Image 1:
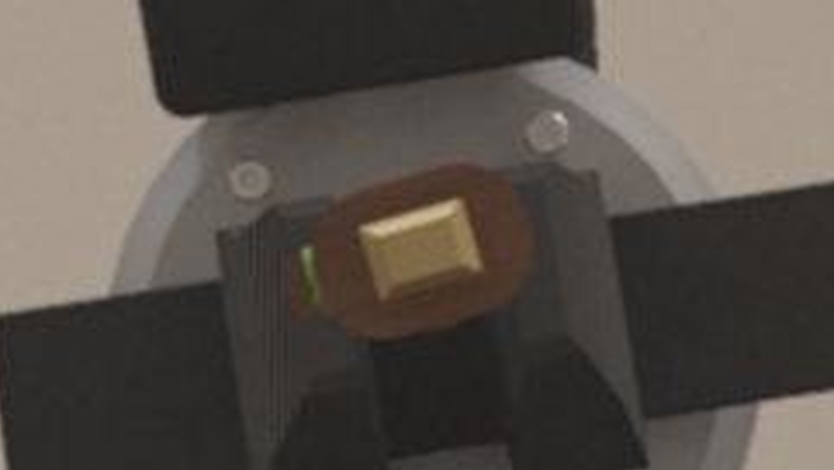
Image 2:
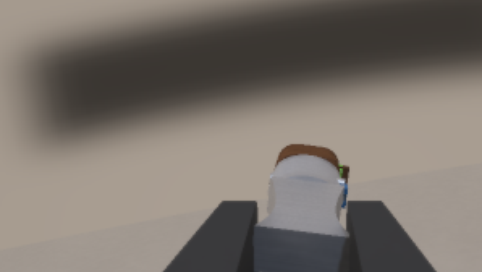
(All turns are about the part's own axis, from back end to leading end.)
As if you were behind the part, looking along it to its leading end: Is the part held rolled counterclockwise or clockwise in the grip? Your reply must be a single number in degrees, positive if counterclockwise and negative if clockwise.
-7
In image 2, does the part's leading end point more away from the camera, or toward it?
away
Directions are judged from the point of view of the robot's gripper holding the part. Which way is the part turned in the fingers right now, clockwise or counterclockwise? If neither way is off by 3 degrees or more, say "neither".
clockwise
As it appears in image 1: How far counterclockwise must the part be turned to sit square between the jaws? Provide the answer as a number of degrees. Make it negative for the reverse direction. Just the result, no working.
-7
